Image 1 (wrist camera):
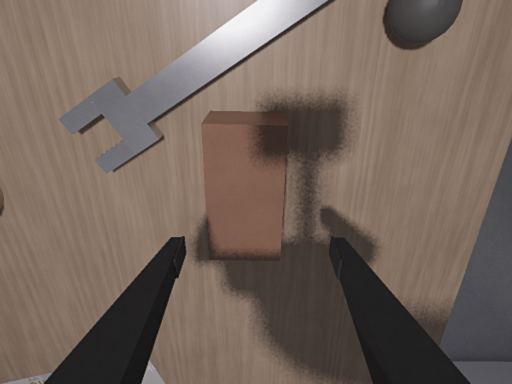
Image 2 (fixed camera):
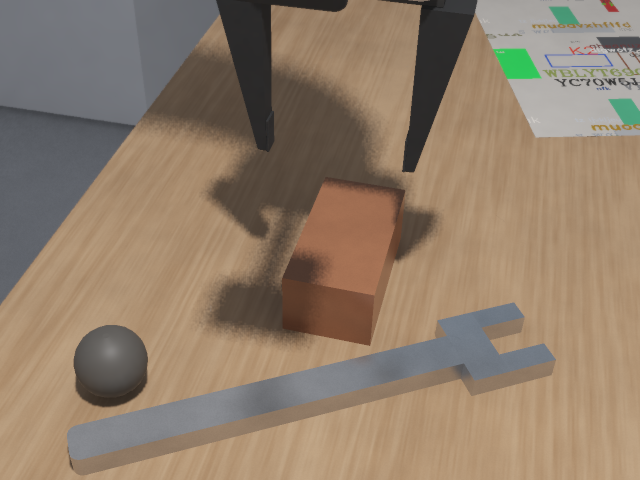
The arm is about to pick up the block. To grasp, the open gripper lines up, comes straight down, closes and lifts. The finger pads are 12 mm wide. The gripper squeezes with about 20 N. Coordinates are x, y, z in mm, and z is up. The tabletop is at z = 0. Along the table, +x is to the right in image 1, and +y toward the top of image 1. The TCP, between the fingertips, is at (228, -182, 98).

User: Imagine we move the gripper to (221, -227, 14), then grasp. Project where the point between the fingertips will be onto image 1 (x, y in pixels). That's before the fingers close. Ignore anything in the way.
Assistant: (249, 231)

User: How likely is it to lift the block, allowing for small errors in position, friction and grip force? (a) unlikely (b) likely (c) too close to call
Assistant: b
